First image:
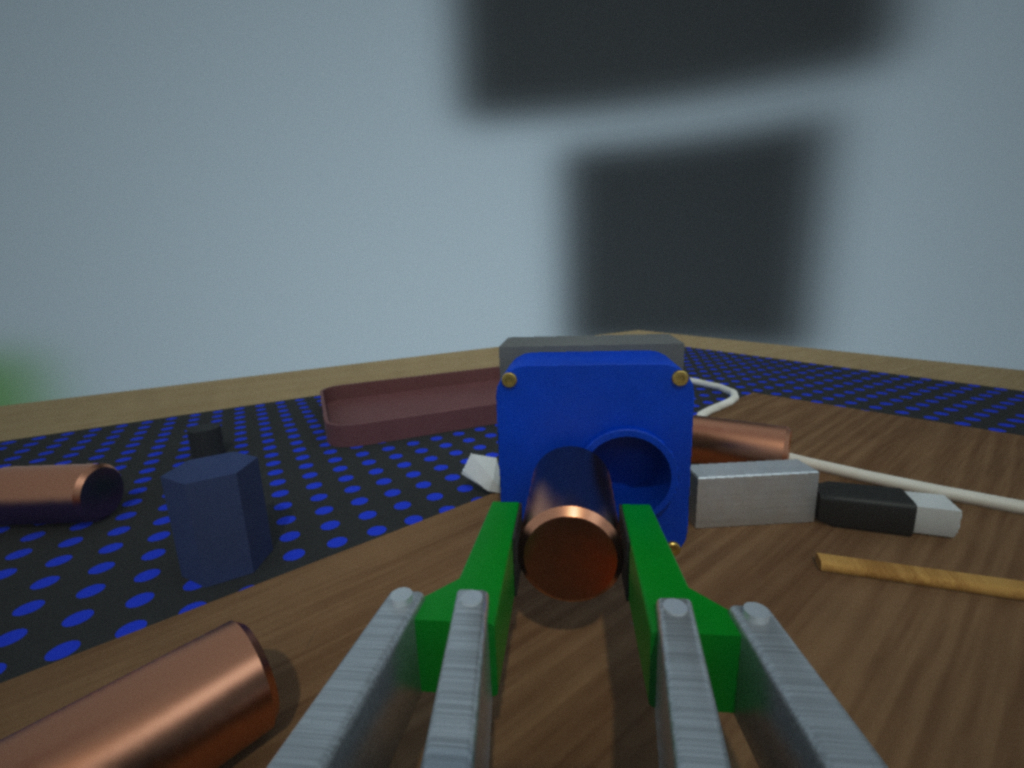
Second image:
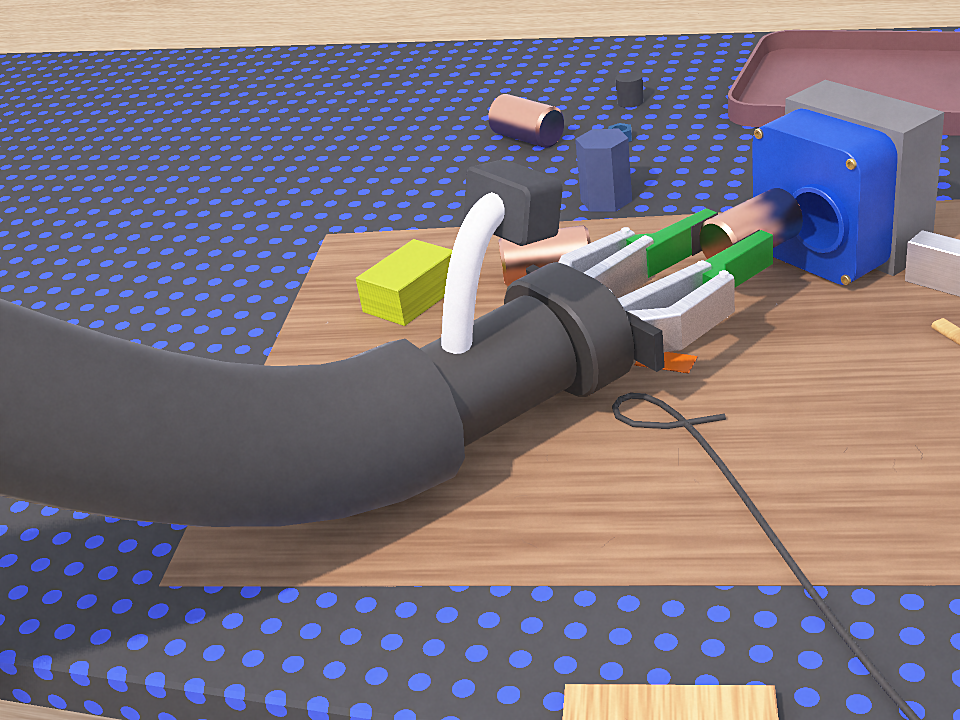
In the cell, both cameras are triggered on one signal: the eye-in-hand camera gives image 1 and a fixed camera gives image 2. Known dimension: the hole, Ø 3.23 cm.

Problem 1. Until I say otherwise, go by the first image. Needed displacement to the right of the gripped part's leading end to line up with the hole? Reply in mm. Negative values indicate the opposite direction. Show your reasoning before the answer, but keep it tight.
Tip at (571, 481), hole at (626, 477)
Gap along the axis ≈ 0.4 mm
Pushed straight in, it lands at (571, 480)
Its miss has a component of 55.3 px to the left
Scale that way ≈ 2.7 px/mm
Offset = 55.3 / 2.7 = 20.5 mm
Answer: 20.5
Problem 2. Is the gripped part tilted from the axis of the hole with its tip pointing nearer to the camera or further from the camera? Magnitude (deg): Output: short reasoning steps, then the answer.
If it were straight, the gripped part would be seen about 25° from end-on
It's seen about 24° from end-on
Its rear end leans 25 - 24 = 1° nearer to the camera, so its tip points further from the camera
Answer: Further, 1°
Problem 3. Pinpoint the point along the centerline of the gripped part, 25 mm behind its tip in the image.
(570, 512)
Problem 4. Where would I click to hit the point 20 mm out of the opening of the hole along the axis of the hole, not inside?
(633, 503)
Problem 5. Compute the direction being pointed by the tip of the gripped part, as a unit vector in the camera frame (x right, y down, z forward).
[0.13, -0.21, 0.97]
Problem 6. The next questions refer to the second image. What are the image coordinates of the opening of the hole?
(814, 220)
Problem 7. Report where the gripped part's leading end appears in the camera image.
(784, 212)
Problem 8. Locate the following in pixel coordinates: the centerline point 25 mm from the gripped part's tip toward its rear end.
(752, 228)
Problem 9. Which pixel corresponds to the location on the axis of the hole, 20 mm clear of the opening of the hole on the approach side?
(789, 234)
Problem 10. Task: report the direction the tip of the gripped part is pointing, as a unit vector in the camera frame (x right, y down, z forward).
[0.80, -0.40, 0.44]
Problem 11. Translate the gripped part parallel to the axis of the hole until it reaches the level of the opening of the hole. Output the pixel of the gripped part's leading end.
(784, 211)
